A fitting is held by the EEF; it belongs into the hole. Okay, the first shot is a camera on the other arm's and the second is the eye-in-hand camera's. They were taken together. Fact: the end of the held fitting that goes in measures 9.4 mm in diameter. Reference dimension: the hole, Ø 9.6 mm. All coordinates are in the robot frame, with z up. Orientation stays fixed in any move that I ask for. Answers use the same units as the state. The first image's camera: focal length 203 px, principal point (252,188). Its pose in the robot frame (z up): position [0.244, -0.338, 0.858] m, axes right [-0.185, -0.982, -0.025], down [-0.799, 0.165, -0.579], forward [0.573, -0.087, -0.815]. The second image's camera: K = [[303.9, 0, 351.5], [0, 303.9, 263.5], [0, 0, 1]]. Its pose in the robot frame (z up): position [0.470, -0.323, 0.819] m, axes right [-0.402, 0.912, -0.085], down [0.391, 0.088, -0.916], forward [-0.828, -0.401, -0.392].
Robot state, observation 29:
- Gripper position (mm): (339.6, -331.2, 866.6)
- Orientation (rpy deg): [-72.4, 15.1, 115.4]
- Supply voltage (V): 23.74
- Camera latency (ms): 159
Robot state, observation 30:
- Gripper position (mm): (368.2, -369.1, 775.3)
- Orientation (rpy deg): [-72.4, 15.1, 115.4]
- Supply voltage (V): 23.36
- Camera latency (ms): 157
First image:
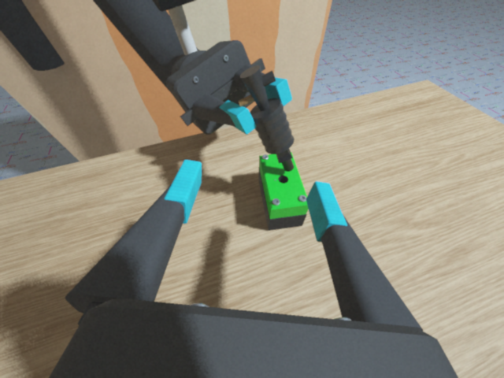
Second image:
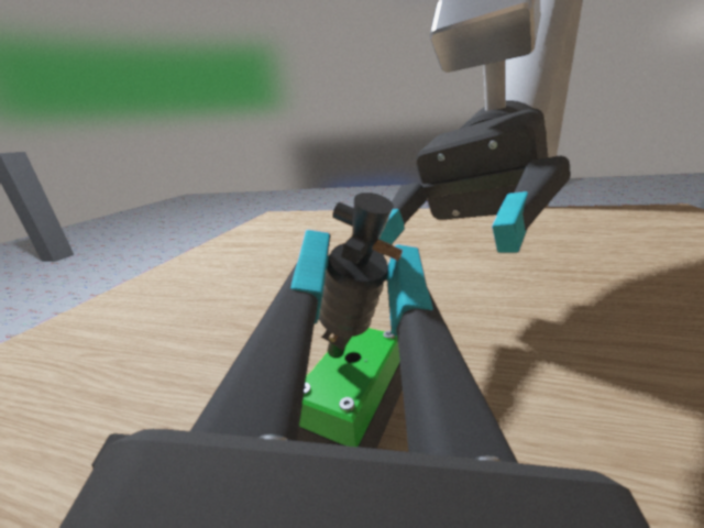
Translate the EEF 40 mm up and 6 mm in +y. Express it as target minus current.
(0.0, 6.0, 40.0)

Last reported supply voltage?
23.36 V

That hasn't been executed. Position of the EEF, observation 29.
(339.6, -331.2, 866.6)
